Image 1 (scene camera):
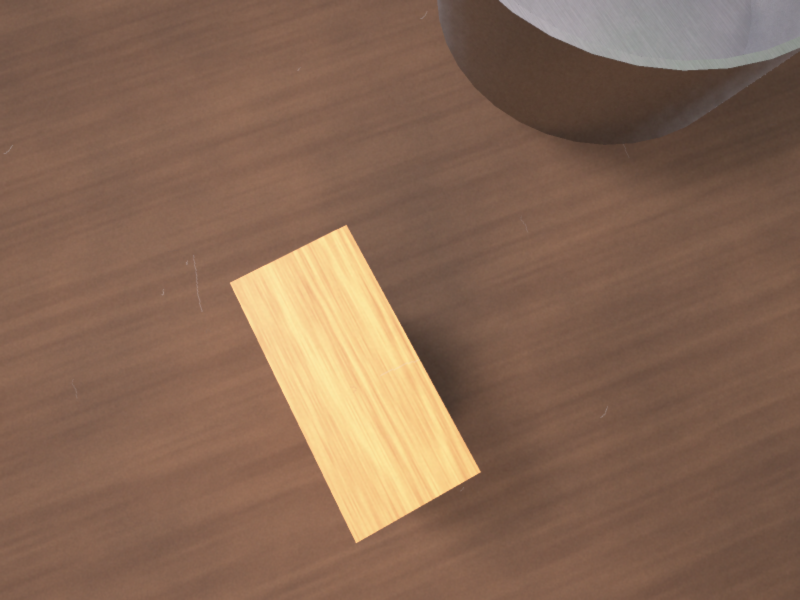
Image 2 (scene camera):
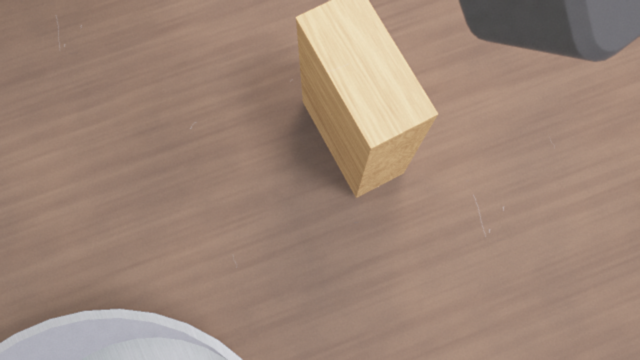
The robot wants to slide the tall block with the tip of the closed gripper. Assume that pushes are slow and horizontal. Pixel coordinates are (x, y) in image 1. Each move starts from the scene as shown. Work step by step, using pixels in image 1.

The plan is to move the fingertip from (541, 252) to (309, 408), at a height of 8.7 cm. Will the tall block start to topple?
Center of mass: (362, 387)
The push is 8.7 cm up, and the edge of the base is 1.6 cm past the center of mass.
Tipping takes table friction over about 0.2, and most tables have more.
Answer: Yes

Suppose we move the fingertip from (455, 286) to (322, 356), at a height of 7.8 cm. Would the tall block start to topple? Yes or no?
Center of mass: (362, 387)
The push is 7.8 cm up, and the edge of the base is 1.6 cm past the center of mass.
Tipping takes table friction over about 0.2, and most tables have more.
Answer: Yes
